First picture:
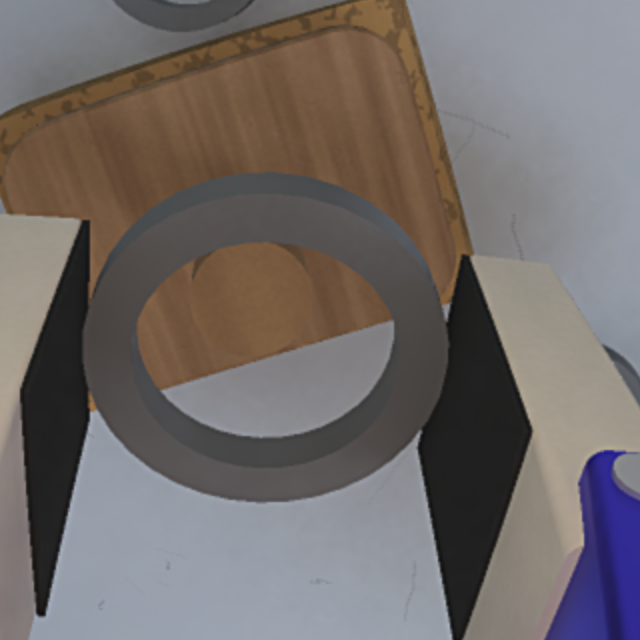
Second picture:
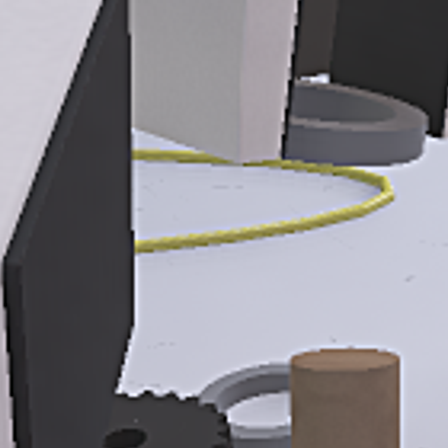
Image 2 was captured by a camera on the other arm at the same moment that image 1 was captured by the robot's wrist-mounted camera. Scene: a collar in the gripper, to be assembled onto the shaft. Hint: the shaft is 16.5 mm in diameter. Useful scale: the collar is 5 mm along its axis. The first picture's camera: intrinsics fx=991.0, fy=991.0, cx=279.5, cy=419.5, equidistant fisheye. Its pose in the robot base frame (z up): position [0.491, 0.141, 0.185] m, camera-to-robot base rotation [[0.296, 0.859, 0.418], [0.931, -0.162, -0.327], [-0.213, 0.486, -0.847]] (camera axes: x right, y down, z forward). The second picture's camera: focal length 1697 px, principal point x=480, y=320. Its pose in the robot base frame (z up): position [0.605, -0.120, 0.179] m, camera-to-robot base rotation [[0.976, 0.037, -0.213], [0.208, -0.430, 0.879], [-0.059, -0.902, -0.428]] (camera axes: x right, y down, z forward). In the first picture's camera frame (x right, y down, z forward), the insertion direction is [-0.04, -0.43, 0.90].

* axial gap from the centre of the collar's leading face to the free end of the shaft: 32.9 mm
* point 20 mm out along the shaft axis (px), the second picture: x=342, y=226
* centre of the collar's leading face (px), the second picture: x=305, y=136
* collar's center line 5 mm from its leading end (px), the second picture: x=309, y=103
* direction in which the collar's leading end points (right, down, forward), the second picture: [-0.15, 0.94, 0.30]
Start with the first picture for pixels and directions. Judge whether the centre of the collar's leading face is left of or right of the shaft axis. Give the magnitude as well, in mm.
right, 1.4 mm
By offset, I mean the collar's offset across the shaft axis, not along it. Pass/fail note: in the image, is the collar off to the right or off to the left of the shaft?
Off to the right
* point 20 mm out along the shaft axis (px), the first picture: x=253, y=354
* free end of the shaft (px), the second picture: x=344, y=358
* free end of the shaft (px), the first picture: x=251, y=299
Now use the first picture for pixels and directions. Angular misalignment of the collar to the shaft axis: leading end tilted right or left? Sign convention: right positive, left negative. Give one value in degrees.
2
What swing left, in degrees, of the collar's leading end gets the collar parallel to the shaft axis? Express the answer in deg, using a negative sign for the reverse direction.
2
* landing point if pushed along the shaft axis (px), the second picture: x=310, y=352
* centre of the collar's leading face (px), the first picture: x=265, y=335
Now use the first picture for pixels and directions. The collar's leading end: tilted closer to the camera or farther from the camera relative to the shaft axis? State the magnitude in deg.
closer, 11°
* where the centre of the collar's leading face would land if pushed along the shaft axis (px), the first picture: x=258, y=248
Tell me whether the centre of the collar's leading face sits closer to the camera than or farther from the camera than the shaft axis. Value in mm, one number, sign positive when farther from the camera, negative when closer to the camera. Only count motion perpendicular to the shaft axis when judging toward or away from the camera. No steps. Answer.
-7.0
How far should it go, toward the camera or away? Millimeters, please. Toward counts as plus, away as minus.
-7.0 mm
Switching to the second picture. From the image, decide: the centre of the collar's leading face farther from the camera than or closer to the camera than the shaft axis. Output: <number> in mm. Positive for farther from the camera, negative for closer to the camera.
4.9
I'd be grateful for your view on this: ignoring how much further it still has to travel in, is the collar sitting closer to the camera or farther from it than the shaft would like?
farther
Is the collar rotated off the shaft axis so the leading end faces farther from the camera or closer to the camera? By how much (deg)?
farther, 8°
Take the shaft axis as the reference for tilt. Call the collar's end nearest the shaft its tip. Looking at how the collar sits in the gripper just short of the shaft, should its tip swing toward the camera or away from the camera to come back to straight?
Its tip should swing 8° toward the camera.
